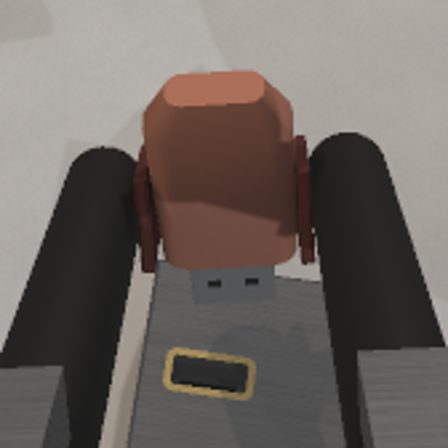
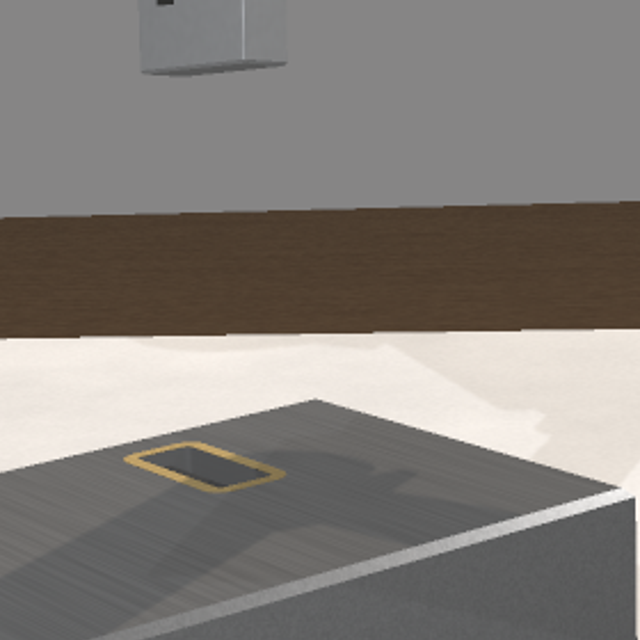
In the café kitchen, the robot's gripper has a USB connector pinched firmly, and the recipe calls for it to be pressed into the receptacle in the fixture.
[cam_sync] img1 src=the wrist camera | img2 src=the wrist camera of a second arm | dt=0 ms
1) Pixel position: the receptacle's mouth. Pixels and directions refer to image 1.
[209, 373]
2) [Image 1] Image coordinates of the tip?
[234, 290]
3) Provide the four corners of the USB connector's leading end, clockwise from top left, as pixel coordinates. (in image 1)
[194, 279], [274, 275], [276, 301], [194, 305]
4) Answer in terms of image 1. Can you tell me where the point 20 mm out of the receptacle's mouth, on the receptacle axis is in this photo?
[214, 329]
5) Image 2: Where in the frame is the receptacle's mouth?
[203, 466]
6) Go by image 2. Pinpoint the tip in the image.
[213, 70]
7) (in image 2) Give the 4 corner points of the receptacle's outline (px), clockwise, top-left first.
[135, 458], [188, 445], [274, 475], [219, 489]
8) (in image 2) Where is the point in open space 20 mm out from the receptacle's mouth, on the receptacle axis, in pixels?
[183, 216]
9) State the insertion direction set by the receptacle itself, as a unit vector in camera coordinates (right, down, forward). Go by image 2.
[0.06, 0.93, 0.36]
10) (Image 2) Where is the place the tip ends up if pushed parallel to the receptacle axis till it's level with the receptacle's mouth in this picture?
[242, 466]
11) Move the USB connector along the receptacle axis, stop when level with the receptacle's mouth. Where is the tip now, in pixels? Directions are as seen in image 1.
[224, 362]
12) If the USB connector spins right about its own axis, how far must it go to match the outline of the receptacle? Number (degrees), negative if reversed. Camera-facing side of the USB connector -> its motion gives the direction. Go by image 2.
-9
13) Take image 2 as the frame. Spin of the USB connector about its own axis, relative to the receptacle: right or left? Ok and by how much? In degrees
Right, 9°
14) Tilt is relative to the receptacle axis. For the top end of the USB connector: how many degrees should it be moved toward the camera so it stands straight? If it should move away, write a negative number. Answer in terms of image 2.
+11°
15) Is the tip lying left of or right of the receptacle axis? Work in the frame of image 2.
Right
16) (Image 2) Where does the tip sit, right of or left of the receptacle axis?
Right
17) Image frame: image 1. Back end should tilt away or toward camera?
toward
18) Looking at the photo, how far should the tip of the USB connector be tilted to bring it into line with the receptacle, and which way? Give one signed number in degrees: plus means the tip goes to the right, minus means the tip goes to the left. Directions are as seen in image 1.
-7°
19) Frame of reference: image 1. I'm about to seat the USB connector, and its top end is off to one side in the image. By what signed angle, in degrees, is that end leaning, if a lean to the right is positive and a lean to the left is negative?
-7°
